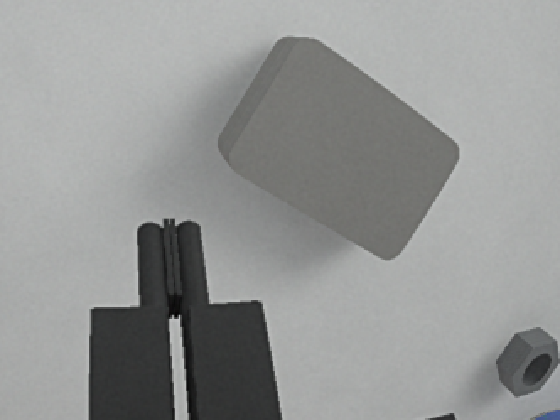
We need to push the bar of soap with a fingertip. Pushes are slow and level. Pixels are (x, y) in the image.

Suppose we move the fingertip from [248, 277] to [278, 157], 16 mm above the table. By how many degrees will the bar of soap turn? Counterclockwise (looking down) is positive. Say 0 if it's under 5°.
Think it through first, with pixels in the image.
In the image, it goes mostly up.
The center of mass is at [342, 149]. Projected to the push's height, it's at [346, 152].
The push's line passes left of the center of mass.
Pushing up, left of the center of mass, turns it clockwise.
Answer: -20
